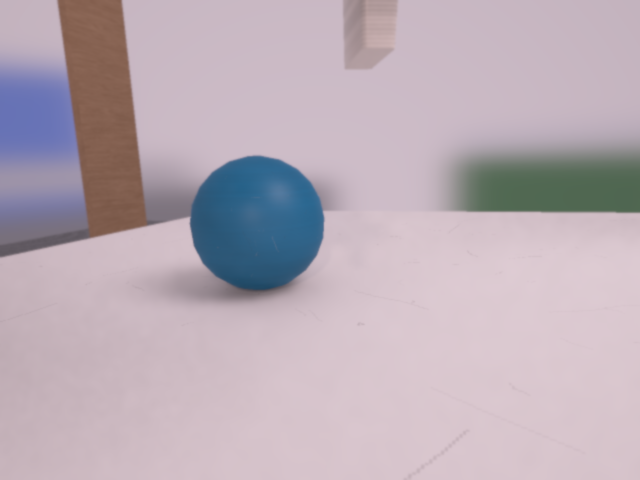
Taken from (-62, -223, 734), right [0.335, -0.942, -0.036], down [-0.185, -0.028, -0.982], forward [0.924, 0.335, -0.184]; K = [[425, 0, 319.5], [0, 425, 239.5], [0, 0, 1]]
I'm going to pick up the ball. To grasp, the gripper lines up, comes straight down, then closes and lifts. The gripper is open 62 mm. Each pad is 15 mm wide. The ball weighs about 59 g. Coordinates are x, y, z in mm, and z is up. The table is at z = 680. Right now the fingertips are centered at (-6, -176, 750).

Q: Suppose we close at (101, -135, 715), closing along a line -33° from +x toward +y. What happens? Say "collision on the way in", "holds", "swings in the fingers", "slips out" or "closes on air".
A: holds
